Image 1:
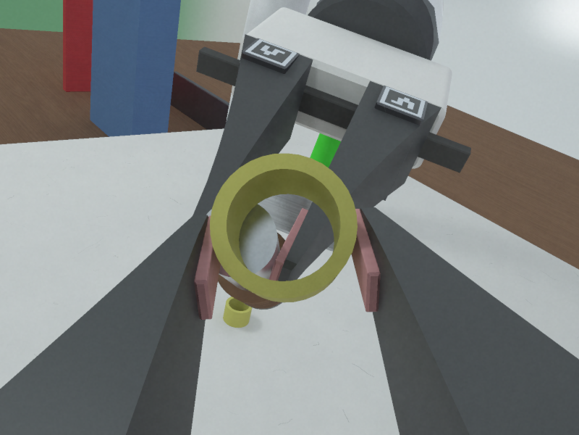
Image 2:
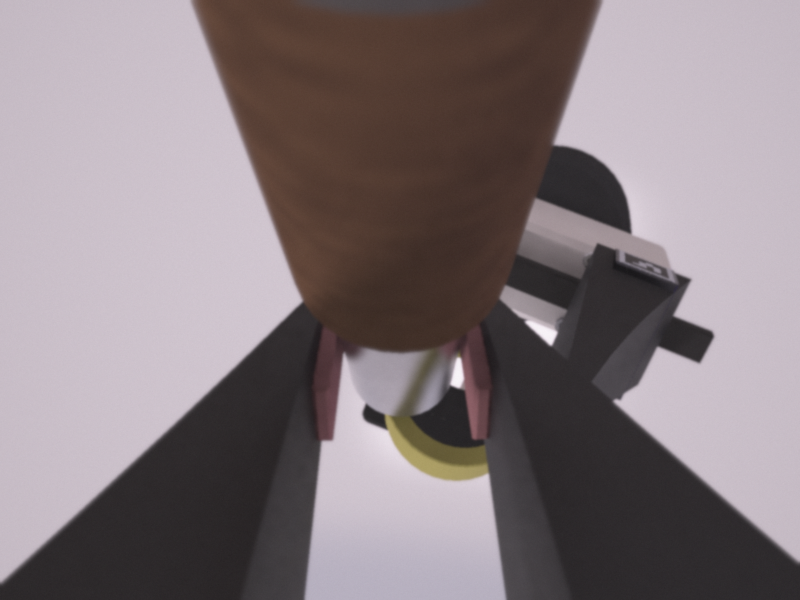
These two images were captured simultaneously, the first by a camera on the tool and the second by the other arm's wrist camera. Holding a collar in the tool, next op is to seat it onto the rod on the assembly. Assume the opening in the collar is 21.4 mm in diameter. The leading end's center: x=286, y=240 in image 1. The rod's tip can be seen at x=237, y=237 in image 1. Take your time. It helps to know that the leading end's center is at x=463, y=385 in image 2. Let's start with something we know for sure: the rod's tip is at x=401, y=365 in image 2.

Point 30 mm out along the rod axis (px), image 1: x=218, y=207
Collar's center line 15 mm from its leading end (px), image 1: x=284, y=228
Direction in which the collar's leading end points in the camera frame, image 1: [0.03, 0.19, 0.98]
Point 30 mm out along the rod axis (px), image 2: x=402, y=405
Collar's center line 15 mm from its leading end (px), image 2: x=456, y=404
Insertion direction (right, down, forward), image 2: [-0.01, -0.36, -0.93]
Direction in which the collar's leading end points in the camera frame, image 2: [0.00, -0.34, -0.94]
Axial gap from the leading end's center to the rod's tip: 0.9 mm
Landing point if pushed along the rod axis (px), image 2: x=463, y=384
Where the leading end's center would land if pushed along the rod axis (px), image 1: x=286, y=241

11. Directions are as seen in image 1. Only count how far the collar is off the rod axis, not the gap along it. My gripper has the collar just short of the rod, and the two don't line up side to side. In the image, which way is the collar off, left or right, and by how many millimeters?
Right, 11.1 mm

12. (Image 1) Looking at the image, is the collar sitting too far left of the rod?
No

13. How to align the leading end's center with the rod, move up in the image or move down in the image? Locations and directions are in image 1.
Up

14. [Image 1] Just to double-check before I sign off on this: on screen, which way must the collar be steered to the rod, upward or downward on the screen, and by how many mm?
Upward, 0.8 mm
